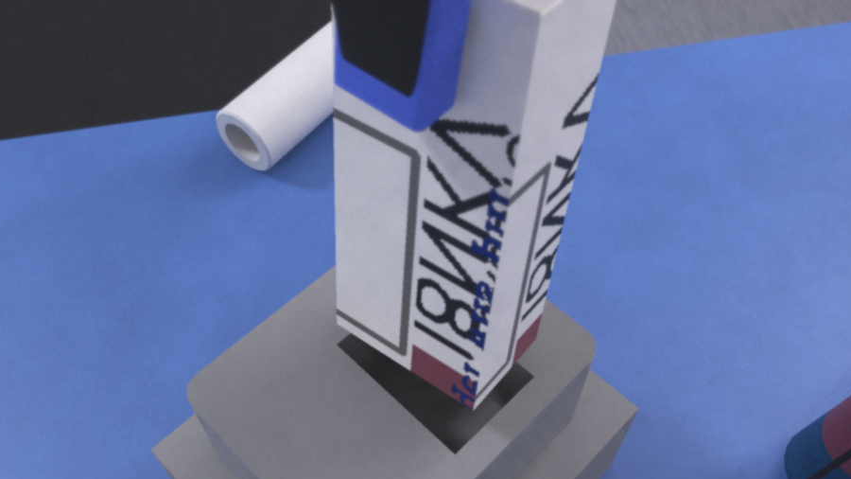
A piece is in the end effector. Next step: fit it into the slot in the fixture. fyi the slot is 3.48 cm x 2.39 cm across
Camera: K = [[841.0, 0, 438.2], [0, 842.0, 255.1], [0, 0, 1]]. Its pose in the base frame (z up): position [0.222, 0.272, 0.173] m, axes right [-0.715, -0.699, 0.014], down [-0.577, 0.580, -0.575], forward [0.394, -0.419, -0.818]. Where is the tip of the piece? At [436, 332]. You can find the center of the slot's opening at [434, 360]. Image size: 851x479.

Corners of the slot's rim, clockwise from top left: [336, 344], [416, 278], [534, 376], [455, 454]
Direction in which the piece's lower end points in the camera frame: [-0.07, 0.72, 0.69]
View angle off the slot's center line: 28°
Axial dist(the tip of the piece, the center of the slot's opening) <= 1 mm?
No
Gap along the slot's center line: 8 mm
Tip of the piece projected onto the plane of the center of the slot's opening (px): [436, 351]
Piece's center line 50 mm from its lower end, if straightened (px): [440, 170]
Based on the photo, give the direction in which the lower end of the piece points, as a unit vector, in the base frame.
[-0.09, 0.18, -0.98]
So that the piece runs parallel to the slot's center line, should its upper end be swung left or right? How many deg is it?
Left, 3°
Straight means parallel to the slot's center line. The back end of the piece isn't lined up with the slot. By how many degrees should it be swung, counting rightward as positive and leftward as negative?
-3°
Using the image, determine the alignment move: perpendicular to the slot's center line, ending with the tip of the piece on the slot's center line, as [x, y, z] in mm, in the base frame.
[-1.2, 1.7, 0.0]
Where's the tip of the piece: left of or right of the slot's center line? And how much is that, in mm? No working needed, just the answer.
0 mm
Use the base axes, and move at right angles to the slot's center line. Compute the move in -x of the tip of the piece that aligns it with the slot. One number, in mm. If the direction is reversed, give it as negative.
1
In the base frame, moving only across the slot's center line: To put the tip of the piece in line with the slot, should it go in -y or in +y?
+y
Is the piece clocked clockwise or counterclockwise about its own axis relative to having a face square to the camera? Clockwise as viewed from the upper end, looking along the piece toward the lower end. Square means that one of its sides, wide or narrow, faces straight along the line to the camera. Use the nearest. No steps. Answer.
Clockwise
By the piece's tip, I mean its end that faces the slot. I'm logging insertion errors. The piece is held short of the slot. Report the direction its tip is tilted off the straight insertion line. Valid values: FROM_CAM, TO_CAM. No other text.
TO_CAM
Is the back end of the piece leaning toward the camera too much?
No
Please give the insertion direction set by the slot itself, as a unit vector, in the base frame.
[0.00, 0.00, -1.00]
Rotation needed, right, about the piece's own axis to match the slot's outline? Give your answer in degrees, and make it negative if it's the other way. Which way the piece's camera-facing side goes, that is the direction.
-8
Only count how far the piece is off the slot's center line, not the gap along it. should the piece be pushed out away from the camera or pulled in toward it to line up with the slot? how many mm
pulled in toward the camera, 2 mm
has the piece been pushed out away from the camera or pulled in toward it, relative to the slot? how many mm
pushed out away from the camera, 2 mm
